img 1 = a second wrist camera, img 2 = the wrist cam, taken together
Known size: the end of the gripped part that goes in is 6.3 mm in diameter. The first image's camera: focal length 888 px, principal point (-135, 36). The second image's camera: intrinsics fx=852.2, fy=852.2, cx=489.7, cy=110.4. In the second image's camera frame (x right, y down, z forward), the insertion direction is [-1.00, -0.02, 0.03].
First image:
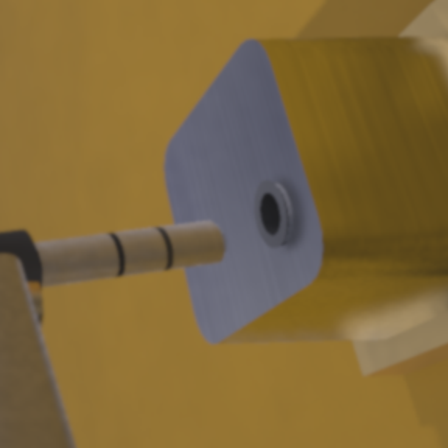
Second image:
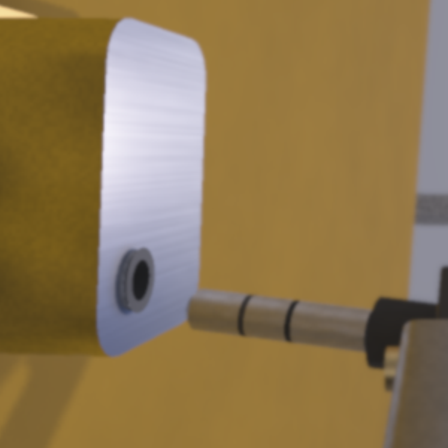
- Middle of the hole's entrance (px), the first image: (270, 213)
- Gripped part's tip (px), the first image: (218, 241)
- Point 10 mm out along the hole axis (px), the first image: (207, 215)
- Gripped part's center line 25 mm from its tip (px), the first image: (61, 261)
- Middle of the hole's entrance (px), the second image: (140, 280)
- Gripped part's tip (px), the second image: (192, 308)
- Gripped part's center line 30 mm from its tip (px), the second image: (376, 331)
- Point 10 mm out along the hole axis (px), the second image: (200, 281)
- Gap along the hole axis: 10.8 mm
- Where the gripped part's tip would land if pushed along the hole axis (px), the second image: (125, 306)
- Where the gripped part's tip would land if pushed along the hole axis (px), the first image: (288, 239)

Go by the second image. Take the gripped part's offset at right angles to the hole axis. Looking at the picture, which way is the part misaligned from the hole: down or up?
Down

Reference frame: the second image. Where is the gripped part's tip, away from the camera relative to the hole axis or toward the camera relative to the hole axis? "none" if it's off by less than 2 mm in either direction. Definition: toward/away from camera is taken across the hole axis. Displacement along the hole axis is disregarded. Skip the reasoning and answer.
Toward

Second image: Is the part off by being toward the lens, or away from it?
Toward the lens, 4.6 mm.

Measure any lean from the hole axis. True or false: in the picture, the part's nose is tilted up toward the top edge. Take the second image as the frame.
True

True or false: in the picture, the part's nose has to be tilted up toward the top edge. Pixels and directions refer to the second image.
False

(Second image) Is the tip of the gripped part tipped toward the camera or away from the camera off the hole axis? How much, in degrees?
Away, 6 degrees

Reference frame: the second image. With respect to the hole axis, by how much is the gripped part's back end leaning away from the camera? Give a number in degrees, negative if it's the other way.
-6
